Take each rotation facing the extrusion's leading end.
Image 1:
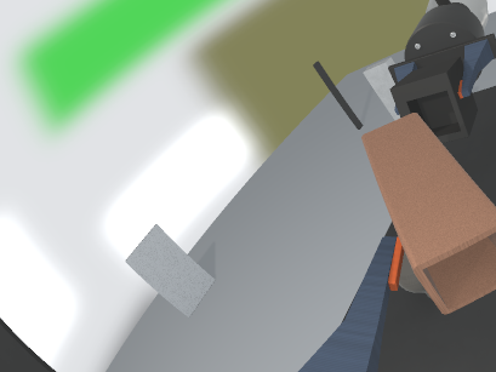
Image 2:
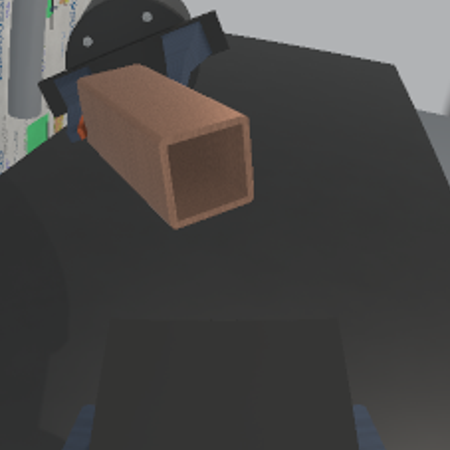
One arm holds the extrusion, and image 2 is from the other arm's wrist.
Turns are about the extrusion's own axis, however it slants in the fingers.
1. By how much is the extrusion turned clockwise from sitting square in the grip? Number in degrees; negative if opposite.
+17
